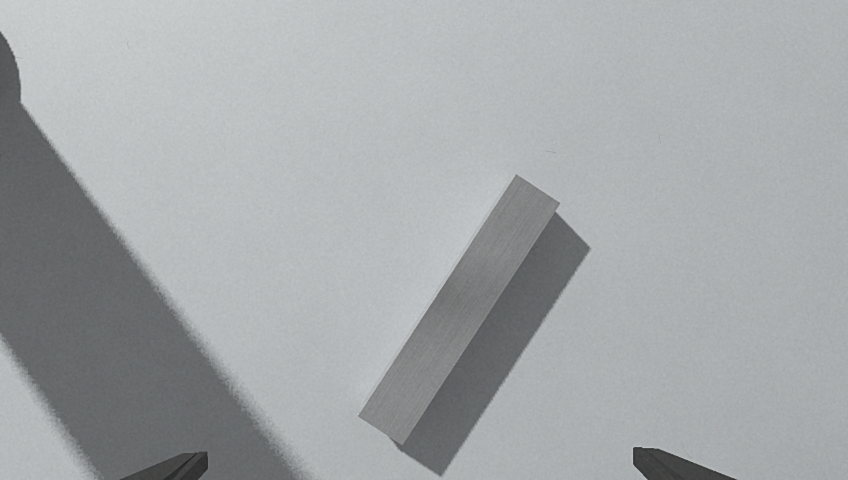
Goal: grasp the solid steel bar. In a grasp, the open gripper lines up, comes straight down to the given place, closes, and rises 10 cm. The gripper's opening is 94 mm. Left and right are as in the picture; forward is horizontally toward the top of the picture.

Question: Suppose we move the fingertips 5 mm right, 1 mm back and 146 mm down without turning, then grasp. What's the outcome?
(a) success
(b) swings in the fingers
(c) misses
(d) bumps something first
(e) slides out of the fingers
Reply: b
